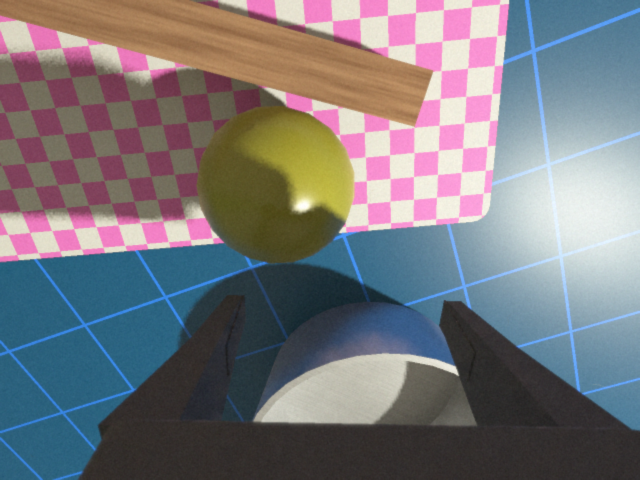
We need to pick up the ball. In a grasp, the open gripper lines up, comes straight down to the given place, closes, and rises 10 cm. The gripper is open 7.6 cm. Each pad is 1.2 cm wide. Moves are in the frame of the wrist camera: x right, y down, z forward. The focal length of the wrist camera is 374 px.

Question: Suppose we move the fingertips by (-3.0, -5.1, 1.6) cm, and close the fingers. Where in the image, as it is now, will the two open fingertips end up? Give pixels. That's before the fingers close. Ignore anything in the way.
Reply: (183, 181) and (360, 187)

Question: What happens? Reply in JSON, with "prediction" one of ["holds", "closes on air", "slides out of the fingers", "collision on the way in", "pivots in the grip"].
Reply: {"prediction": "holds"}

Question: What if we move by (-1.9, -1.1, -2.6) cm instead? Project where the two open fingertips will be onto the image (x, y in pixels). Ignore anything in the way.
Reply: (168, 288) and (409, 295)

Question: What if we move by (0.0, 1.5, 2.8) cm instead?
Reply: (257, 330) and (421, 334)

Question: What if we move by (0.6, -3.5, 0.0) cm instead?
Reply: (262, 215) and (457, 221)

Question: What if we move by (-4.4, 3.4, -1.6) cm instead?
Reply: (107, 416) and (329, 420)
